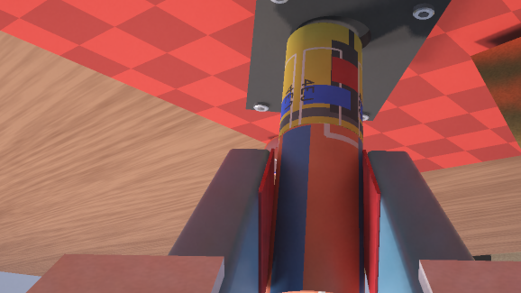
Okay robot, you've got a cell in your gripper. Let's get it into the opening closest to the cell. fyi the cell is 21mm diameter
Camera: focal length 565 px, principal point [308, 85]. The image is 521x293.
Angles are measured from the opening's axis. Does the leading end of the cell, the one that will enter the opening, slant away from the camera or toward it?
away

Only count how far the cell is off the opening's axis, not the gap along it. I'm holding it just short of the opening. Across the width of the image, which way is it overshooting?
To the left.
